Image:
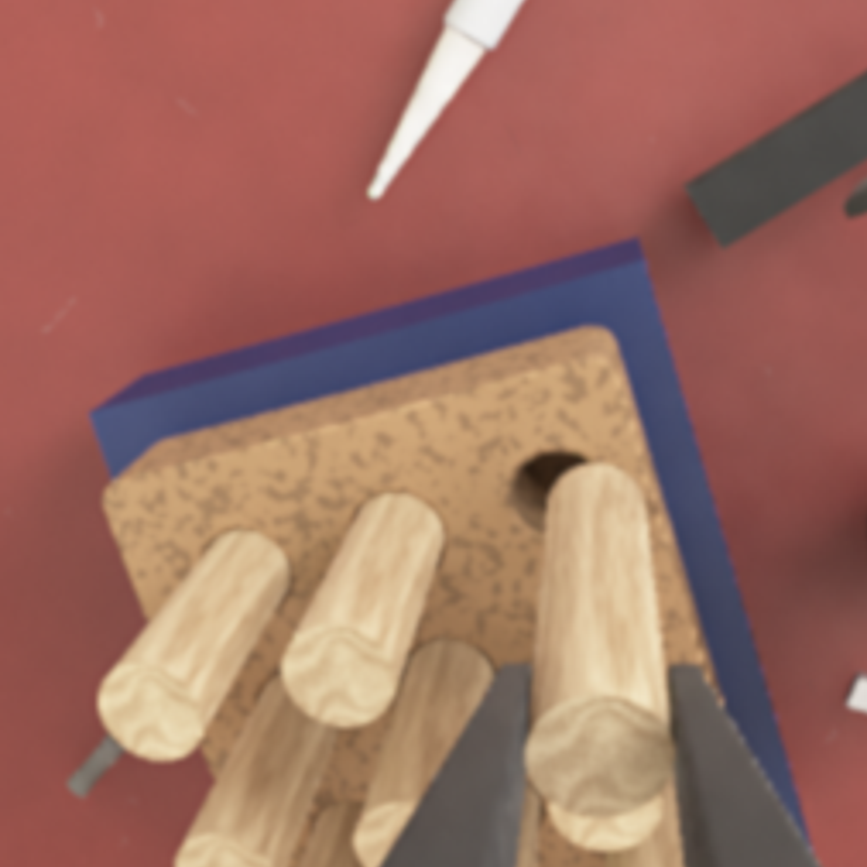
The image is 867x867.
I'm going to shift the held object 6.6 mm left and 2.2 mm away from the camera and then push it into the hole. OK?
Yes. It's already straight, so go ahead.
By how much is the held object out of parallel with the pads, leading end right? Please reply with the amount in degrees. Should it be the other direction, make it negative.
0
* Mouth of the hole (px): x=557, y=496
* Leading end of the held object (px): x=596, y=509
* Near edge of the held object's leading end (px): x=598, y=464
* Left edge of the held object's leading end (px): x=548, y=507
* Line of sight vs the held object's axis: 20°
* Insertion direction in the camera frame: [0.00, -0.08, 1.00]
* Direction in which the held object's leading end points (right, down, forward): [-0.01, -0.08, 1.00]
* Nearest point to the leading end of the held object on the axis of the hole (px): x=555, y=519
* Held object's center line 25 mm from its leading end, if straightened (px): x=595, y=566
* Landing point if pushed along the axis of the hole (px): x=596, y=486
